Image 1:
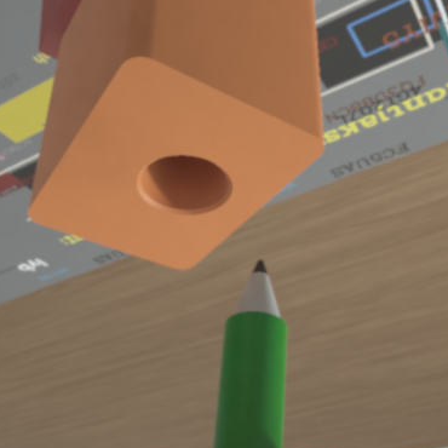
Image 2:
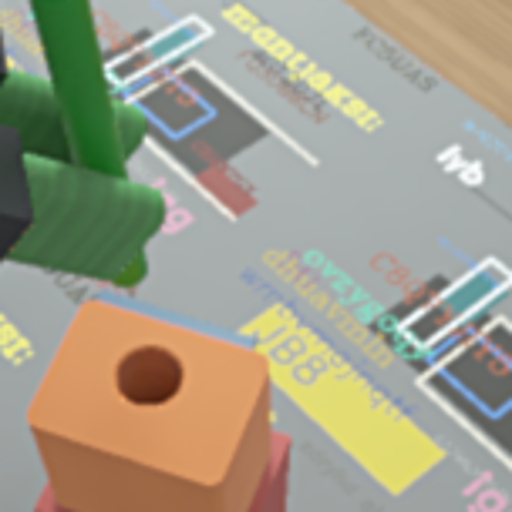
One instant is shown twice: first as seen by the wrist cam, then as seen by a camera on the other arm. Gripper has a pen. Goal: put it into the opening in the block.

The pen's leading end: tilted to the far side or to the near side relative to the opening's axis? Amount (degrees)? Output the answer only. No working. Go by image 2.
4 degrees to the far side

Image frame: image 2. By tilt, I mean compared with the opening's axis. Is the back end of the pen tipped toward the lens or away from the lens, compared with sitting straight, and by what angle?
Toward the lens, 4°

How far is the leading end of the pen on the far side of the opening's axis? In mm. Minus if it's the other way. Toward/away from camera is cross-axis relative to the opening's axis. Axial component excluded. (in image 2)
12.3

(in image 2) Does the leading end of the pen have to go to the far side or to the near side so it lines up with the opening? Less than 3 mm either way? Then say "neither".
near side

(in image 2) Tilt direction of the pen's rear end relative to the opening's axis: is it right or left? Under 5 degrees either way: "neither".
neither

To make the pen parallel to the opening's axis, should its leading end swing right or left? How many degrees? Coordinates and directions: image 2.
2 degrees left

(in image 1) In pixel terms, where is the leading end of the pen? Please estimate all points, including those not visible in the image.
[260, 261]

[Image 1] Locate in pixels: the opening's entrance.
[184, 186]

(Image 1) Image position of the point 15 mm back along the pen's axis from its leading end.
[254, 349]

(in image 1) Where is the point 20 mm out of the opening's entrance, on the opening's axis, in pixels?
[178, 293]

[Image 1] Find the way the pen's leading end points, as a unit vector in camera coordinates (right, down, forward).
[0.09, -0.85, 0.52]

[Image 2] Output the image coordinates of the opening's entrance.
[149, 376]

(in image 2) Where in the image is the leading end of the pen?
[132, 294]

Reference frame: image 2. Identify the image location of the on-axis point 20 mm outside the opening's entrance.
[140, 329]

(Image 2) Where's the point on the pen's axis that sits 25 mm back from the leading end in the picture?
[118, 235]

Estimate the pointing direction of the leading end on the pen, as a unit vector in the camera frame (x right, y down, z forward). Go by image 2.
[0.03, 0.43, 0.90]

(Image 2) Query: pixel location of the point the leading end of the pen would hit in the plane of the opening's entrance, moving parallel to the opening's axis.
[138, 328]

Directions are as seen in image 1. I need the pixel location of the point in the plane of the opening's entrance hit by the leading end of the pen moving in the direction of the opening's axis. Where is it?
[260, 186]

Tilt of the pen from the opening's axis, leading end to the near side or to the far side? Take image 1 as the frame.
far side
